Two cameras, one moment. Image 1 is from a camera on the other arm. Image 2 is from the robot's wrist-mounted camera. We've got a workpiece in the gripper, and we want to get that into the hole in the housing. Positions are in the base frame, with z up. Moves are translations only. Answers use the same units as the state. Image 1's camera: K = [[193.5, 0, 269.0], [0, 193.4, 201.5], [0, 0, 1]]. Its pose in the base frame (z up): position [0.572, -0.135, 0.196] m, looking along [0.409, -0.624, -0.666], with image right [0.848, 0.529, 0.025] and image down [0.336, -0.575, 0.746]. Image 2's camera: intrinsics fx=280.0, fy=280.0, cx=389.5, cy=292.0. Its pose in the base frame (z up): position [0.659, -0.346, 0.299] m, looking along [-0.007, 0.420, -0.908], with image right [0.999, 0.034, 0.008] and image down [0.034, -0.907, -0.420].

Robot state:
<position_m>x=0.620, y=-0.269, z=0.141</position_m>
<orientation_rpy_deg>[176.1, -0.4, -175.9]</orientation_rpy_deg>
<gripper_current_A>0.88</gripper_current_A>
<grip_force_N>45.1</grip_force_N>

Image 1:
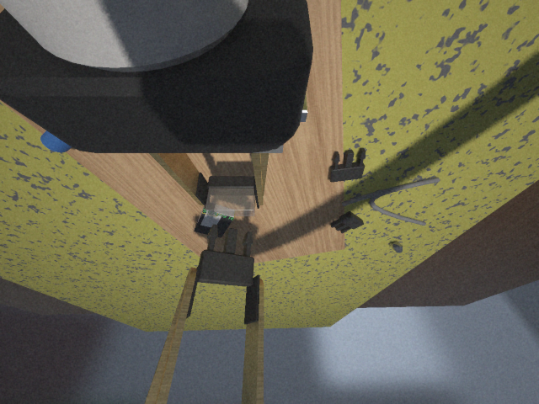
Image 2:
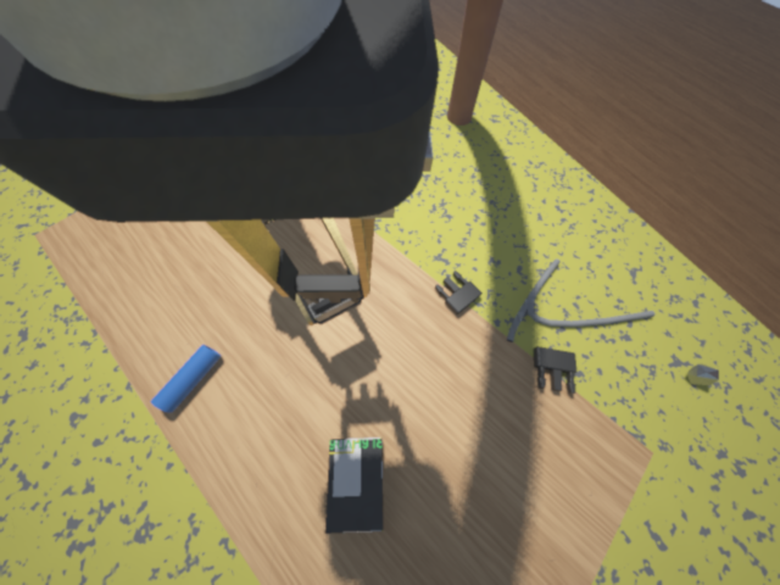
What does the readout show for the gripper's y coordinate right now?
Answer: -0.269 m
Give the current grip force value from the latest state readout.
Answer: 45.1 N
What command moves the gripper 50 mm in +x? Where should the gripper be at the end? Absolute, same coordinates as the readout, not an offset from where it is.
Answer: x=0.670, y=-0.269, z=0.141
